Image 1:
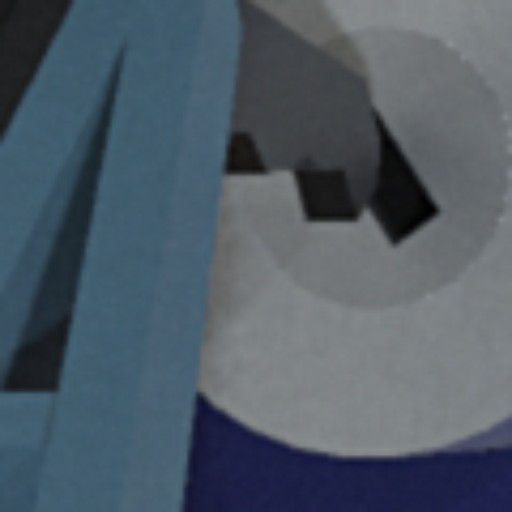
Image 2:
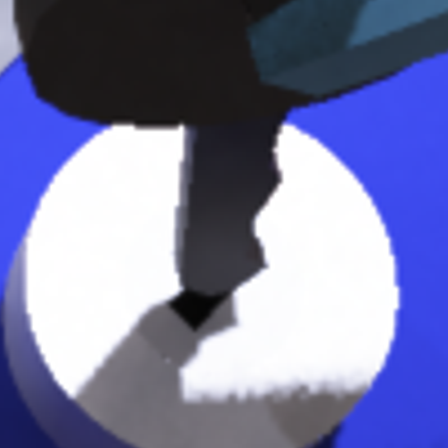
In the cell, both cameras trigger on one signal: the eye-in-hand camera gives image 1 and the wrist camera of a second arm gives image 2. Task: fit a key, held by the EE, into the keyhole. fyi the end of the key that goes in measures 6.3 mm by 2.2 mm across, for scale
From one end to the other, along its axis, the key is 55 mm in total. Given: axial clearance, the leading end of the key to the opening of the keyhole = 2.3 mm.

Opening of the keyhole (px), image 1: (377, 167)
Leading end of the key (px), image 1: (353, 163)
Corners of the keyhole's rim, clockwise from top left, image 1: (314, 122), (362, 86), (442, 212), (393, 247)
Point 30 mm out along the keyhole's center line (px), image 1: (55, 135)
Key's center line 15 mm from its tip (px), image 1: (261, 108)
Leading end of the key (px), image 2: (219, 277)
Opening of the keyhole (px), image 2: (214, 284)
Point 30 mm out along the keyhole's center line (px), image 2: (307, 160)
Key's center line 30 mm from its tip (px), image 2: (245, 87)
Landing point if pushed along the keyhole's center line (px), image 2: (213, 286)
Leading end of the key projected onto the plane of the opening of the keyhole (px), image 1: (374, 165)
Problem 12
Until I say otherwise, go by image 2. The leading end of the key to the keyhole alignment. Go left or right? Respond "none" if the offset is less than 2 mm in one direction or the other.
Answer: none
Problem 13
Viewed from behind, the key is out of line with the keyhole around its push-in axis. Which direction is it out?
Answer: Clockwise
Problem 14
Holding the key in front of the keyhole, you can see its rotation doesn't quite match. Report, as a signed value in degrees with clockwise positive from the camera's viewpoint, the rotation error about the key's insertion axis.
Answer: +35 degrees
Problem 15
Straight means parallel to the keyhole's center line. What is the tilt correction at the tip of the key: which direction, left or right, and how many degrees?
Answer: Left, 8°
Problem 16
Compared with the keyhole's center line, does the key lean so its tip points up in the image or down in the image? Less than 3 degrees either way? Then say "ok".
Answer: Down
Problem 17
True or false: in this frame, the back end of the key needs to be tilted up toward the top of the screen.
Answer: False
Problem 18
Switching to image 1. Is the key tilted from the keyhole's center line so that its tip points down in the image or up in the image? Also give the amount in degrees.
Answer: Down, 7 degrees
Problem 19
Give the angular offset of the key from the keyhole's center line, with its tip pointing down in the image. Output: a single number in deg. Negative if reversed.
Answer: 7
